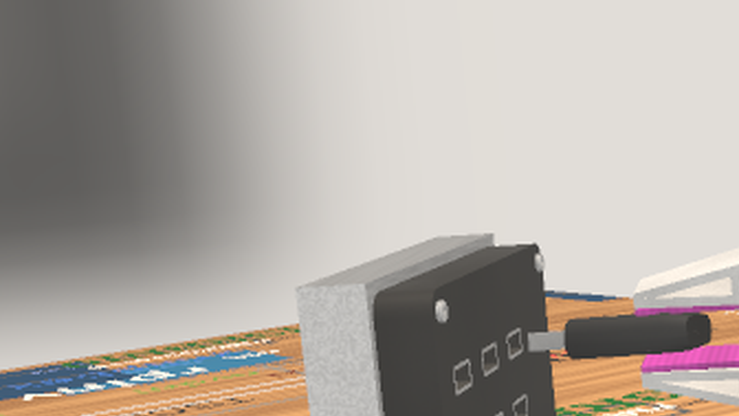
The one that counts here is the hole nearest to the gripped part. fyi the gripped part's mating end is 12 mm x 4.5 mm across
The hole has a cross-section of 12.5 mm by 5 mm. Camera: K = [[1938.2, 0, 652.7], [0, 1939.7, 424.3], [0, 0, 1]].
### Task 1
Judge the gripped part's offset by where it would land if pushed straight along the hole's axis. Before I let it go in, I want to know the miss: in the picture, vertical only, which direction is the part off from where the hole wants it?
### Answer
Up
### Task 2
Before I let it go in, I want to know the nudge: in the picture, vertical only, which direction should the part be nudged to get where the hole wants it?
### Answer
Down
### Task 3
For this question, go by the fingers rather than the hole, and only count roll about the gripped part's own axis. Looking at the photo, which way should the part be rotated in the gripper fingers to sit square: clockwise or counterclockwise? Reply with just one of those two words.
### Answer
counterclockwise
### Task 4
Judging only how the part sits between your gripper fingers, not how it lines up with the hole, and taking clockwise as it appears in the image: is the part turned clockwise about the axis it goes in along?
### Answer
Yes
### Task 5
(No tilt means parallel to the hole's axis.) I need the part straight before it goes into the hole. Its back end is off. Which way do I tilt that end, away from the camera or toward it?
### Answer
Away from the camera.
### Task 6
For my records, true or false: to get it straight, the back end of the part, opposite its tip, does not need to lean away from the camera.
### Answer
False
